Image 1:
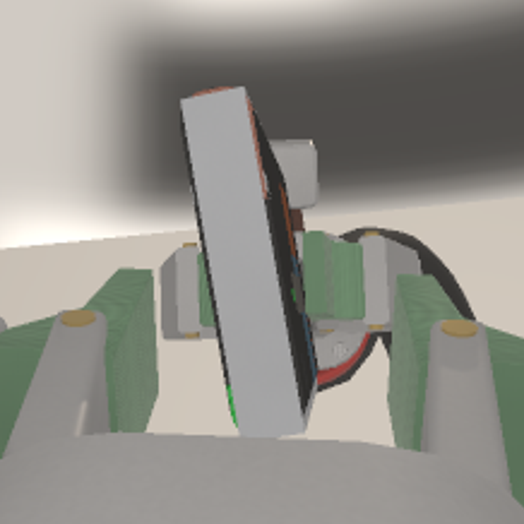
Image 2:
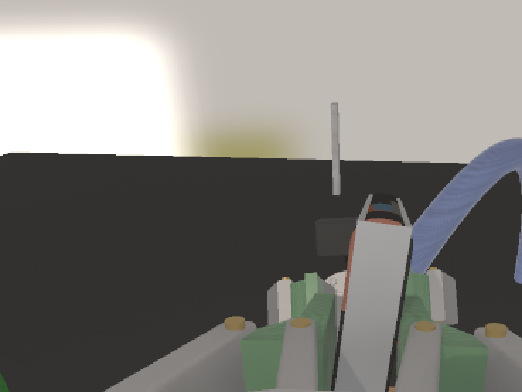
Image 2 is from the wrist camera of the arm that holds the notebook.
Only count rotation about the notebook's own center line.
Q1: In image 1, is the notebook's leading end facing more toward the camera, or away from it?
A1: toward
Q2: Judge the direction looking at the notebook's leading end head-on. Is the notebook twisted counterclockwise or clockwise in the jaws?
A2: counterclockwise
